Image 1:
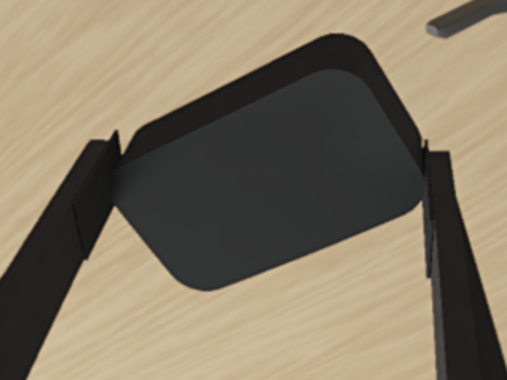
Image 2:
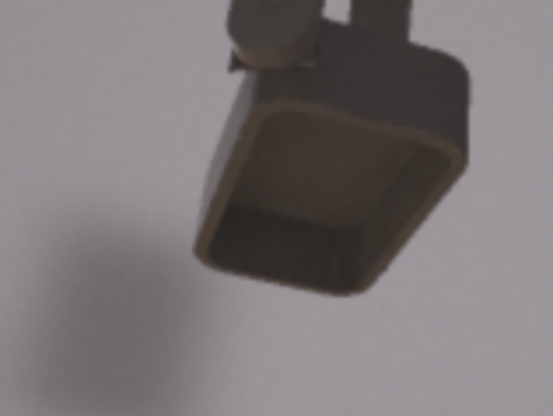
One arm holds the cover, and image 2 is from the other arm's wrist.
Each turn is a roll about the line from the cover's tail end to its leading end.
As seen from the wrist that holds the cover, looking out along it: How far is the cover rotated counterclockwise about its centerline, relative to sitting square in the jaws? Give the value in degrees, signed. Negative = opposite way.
29
